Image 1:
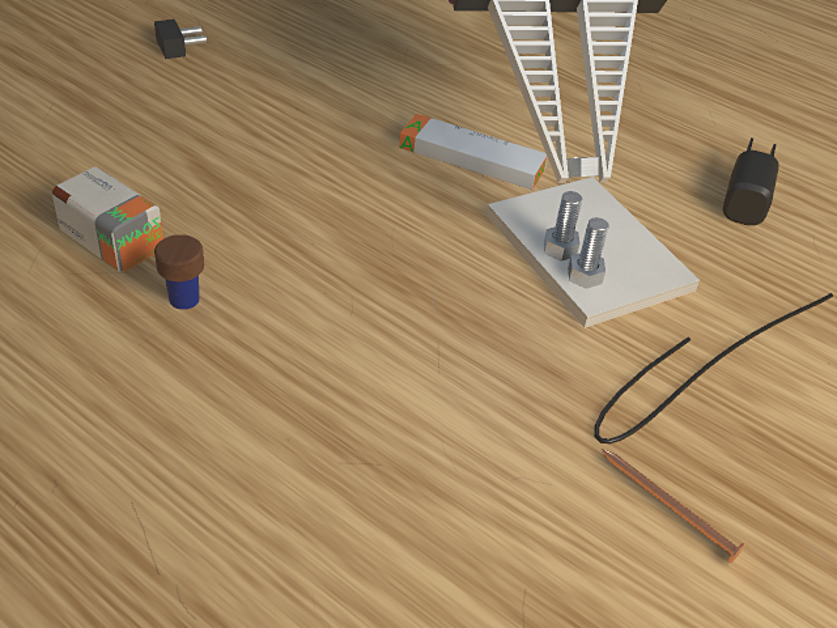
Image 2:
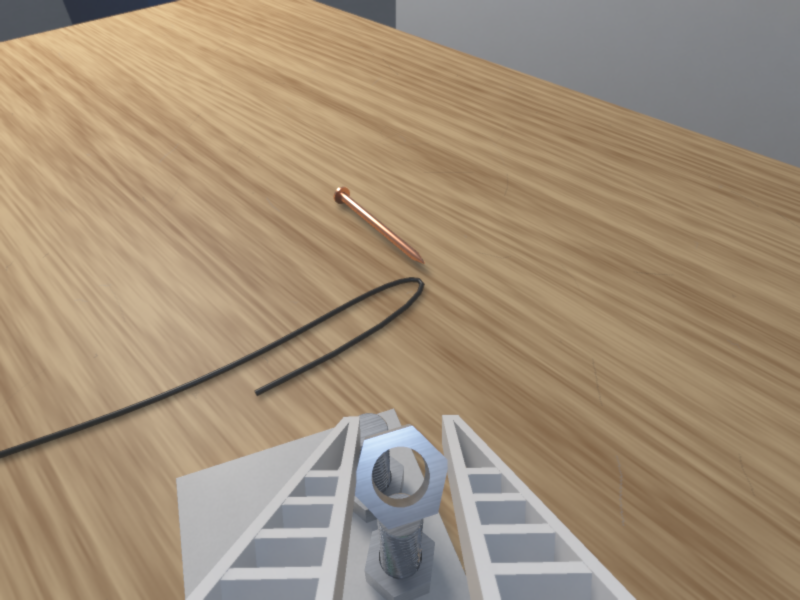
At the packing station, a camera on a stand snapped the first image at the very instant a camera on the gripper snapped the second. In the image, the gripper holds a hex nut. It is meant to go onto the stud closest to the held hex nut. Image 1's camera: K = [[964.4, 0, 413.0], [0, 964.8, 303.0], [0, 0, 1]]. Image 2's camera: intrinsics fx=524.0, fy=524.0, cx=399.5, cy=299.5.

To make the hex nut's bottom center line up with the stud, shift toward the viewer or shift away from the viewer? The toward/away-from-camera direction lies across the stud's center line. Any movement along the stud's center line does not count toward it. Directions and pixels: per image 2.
toward
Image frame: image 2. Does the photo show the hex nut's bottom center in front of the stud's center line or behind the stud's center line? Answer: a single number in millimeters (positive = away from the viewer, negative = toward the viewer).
2.9
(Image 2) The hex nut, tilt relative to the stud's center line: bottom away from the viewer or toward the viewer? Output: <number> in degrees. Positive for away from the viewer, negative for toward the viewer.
34.3
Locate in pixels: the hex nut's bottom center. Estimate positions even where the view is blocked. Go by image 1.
[580, 176]
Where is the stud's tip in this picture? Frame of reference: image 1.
[572, 196]
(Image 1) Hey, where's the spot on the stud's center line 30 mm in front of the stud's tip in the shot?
[584, 143]
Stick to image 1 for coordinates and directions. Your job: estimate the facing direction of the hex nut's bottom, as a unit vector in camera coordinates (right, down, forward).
[0.05, 0.98, 0.17]
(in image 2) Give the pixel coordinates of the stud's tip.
[400, 514]
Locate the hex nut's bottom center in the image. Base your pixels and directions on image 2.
[398, 470]
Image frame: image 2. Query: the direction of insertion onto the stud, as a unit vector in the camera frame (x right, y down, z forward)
[0.00, 0.71, 0.71]
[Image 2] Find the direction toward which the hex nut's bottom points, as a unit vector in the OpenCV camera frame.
[-0.05, 0.19, 0.98]
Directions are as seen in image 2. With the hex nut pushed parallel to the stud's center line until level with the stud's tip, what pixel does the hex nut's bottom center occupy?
[398, 501]
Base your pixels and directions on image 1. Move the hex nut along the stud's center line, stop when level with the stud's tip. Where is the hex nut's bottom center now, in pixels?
[574, 200]
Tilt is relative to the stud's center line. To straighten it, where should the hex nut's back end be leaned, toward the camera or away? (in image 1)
It should be leaned toward the camera.
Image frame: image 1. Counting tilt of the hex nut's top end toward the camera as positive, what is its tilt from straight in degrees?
-31.5°
